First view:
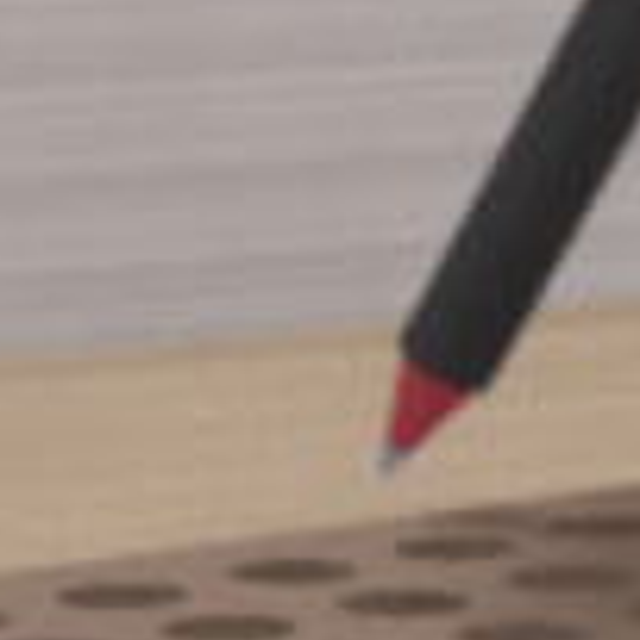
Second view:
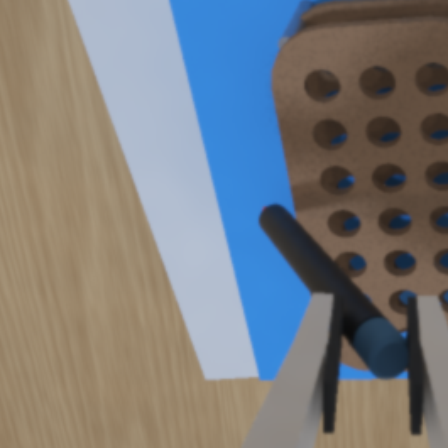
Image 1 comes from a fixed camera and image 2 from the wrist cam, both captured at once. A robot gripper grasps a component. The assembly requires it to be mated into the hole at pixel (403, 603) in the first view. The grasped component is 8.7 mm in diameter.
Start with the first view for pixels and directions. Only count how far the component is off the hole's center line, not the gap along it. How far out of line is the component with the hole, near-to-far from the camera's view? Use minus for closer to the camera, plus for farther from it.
+44 mm

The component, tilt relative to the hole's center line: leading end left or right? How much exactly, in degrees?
left, 27°

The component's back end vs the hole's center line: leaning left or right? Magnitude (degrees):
right, 27°

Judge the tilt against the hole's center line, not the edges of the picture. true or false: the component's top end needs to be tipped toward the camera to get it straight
false

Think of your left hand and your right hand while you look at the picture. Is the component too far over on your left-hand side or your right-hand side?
It's too far over on the left-hand side.

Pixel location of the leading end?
(383, 472)

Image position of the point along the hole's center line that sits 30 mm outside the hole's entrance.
(399, 192)

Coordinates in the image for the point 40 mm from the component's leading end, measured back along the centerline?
(609, 63)

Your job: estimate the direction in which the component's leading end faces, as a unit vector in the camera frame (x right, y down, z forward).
[-0.41, 0.74, 0.53]

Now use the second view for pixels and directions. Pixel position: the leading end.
(264, 207)

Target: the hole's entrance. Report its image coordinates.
(399, 263)

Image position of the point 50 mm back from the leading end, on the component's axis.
(315, 268)

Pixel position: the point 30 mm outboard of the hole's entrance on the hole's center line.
(391, 334)

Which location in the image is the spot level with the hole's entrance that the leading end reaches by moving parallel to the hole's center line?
(266, 203)

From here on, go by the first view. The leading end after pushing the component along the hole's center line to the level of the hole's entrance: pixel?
(383, 497)
